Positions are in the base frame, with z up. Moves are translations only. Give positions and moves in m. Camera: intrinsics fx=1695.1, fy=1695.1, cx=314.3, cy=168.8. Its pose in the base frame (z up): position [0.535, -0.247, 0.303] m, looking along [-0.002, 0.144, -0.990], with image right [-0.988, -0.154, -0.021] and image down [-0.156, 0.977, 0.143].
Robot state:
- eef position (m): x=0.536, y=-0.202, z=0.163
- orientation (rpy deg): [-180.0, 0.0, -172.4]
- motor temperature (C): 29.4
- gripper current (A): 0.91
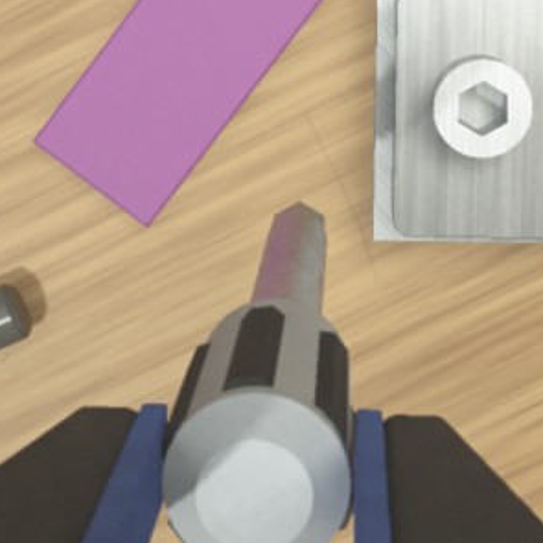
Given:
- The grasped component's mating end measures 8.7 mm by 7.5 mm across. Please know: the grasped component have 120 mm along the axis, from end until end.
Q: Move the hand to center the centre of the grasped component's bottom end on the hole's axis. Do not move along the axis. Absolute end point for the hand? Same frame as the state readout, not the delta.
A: x=0.511, y=-0.223, z=0.163
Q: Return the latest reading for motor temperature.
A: 29.4 C
